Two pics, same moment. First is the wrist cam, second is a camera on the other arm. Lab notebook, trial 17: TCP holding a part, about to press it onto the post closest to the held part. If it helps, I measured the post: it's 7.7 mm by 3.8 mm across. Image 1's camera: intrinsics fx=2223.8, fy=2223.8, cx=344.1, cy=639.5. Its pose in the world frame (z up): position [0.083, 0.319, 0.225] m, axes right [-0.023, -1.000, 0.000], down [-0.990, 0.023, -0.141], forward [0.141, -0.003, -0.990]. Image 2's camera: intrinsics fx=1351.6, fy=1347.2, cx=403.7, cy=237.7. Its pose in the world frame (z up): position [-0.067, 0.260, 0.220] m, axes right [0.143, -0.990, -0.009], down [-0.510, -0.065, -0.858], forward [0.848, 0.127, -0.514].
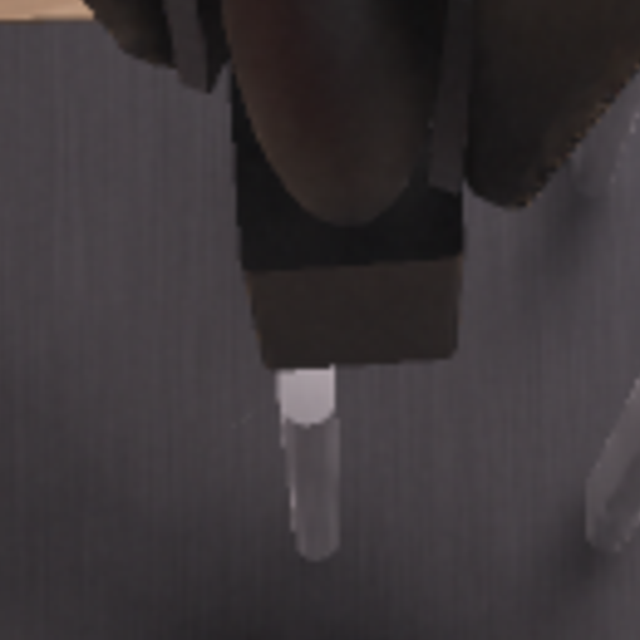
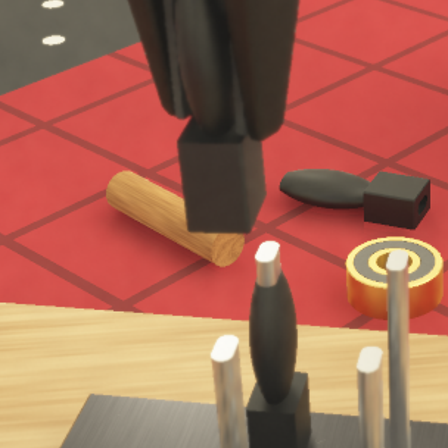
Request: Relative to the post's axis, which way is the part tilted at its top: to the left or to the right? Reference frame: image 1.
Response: left
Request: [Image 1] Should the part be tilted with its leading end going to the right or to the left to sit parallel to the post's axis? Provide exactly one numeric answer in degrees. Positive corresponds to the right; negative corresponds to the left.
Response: -2
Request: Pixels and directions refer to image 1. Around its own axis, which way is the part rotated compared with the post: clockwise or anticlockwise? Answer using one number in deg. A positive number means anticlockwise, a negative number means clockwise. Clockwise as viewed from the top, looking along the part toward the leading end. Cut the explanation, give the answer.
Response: 2
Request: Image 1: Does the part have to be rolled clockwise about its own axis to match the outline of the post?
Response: yes
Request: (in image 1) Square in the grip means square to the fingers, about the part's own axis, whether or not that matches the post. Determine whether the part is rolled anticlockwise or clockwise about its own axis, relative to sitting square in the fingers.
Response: anticlockwise
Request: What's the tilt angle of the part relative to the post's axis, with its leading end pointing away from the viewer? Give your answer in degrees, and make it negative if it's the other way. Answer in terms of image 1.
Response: -2
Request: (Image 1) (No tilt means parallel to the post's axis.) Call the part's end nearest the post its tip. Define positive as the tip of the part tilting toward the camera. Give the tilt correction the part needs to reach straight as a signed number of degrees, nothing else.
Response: -2
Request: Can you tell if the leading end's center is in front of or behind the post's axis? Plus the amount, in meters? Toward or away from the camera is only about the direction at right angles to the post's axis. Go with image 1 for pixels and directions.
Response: in front, 0.0004 m
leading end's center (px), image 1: (351, 239)
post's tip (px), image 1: (306, 368)
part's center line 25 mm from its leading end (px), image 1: (337, 36)
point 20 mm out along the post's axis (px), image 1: (300, 278)
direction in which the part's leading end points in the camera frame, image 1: [0.03, 0.17, 0.98]
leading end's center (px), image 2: (228, 213)
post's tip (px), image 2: (224, 347)
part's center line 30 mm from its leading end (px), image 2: (209, 43)
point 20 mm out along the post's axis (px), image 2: (215, 251)
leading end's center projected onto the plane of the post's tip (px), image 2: (240, 350)
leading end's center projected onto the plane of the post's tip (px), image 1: (350, 373)
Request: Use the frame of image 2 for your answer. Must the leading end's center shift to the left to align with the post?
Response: yes
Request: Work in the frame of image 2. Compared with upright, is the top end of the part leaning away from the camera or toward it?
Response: away
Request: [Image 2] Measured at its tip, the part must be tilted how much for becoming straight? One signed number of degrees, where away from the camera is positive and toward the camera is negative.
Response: +2°
